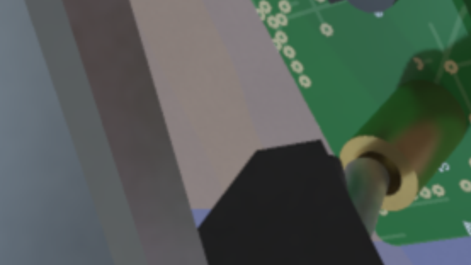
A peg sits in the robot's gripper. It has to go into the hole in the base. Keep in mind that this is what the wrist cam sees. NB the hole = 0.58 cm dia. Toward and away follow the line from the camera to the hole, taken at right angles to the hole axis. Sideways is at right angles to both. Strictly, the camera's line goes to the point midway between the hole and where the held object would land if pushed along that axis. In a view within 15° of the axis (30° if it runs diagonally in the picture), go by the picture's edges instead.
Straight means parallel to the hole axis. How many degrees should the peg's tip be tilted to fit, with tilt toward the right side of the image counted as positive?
12°
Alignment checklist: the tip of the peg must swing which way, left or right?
right
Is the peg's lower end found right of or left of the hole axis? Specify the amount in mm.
left, 0.8 mm
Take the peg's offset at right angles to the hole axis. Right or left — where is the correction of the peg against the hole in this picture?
Right
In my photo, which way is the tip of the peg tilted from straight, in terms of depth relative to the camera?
Away from the camera
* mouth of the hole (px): (378, 174)
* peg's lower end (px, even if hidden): (366, 175)
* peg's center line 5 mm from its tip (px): (358, 200)
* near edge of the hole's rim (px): (390, 159)
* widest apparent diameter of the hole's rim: 53 px
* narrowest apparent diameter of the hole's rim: 37 px
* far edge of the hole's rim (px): (365, 187)
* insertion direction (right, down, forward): [0.49, -0.57, 0.65]
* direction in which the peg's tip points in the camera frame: [0.21, -0.56, 0.80]
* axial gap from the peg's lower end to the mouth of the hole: 0.8 mm
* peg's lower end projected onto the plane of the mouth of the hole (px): (370, 171)
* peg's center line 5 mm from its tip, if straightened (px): (344, 200)
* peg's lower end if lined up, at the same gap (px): (374, 177)
